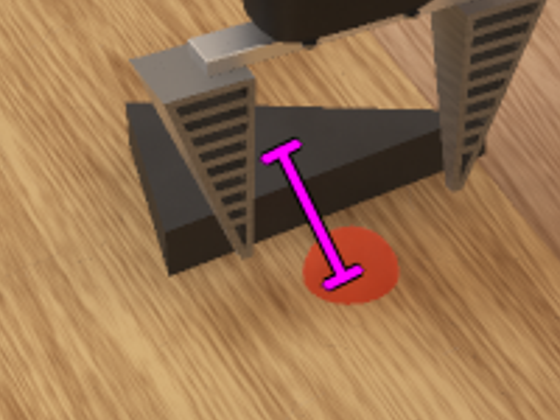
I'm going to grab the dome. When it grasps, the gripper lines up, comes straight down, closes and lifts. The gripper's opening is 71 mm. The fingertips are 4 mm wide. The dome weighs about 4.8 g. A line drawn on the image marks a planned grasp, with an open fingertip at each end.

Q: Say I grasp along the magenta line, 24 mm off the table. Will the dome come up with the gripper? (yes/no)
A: no
